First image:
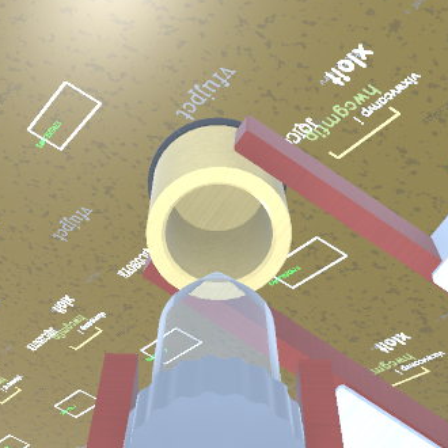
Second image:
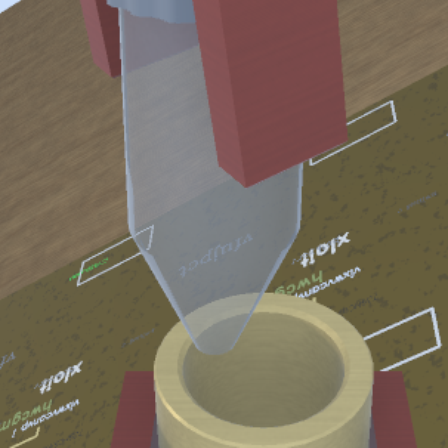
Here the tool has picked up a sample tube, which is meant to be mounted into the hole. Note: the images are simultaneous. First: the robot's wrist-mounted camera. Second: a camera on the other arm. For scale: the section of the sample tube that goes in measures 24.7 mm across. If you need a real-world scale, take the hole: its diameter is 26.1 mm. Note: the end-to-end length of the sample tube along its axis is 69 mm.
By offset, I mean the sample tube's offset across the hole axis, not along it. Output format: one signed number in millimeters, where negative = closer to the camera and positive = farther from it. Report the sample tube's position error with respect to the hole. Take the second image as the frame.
-4.2
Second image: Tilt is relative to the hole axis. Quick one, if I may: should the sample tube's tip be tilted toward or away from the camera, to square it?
Away
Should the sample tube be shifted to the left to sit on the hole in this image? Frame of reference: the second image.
No
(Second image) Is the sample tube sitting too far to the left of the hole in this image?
Yes
